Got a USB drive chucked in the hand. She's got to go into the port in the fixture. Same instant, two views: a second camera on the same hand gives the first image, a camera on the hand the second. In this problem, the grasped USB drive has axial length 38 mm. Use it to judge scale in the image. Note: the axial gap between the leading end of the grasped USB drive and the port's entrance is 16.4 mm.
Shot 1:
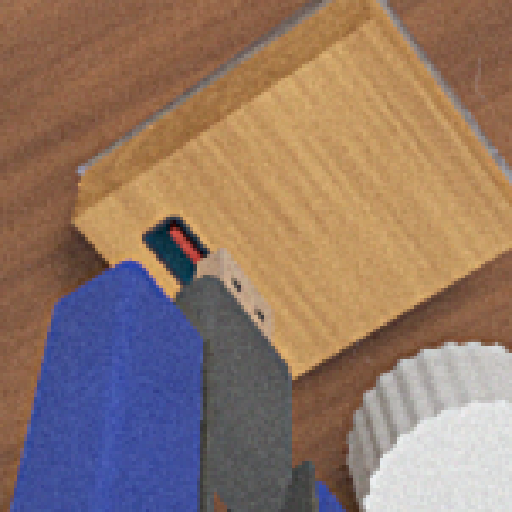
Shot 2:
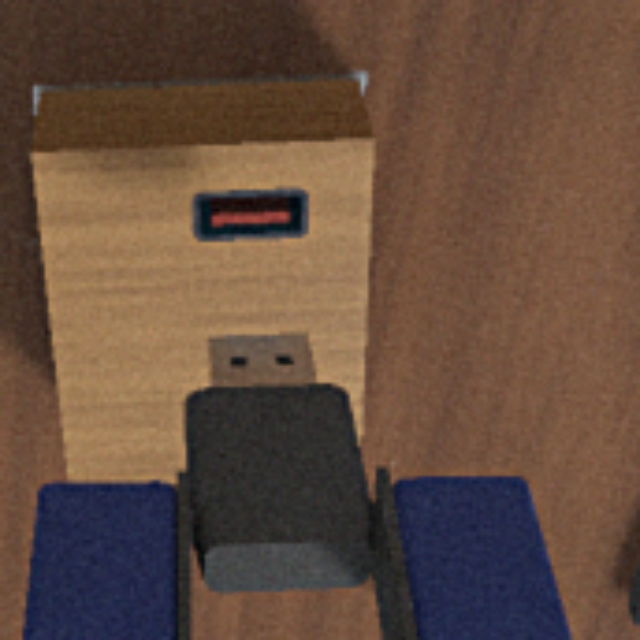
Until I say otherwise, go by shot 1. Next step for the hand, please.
Shift the USB drive 6.9 mm left and 5.4 mm farther from the camera. Then push it straight in.
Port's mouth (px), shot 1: (187, 259)
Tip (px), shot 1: (235, 286)
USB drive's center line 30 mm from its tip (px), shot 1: (228, 418)
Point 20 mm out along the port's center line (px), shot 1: (181, 333)
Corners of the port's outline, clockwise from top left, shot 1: (146, 237), (175, 218), (227, 280), (198, 298)
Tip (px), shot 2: (257, 349)
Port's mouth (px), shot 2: (250, 215)
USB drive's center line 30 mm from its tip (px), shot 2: (280, 513)
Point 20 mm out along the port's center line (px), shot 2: (259, 304)
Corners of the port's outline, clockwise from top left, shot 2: (198, 198), (302, 194), (302, 231), (199, 235)
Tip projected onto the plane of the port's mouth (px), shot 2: (250, 275)
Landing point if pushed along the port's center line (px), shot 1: (235, 228)
